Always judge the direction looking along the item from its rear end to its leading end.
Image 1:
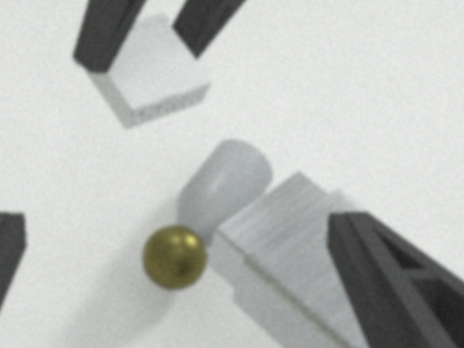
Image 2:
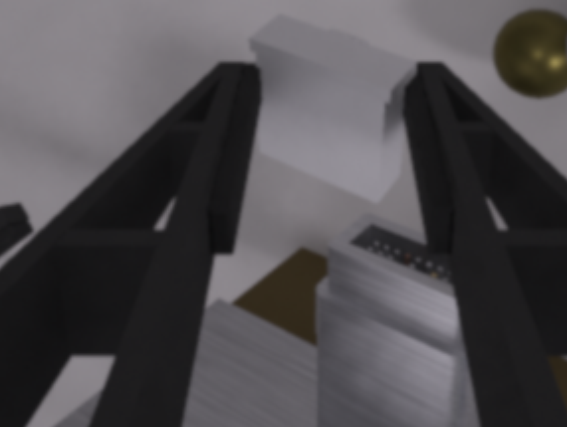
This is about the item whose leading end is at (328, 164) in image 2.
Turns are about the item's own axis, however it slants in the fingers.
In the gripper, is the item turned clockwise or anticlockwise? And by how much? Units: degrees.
clockwise, 31°
